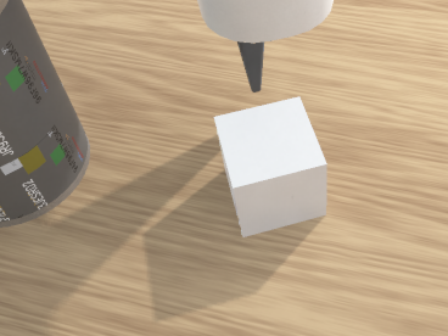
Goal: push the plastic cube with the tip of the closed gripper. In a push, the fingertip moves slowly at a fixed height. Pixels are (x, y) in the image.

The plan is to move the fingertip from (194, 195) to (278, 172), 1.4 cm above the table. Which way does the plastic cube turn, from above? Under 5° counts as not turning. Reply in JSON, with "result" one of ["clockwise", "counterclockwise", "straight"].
{"result": "straight"}

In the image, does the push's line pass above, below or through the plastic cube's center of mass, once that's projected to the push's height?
Through it

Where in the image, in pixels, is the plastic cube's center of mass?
(271, 166)
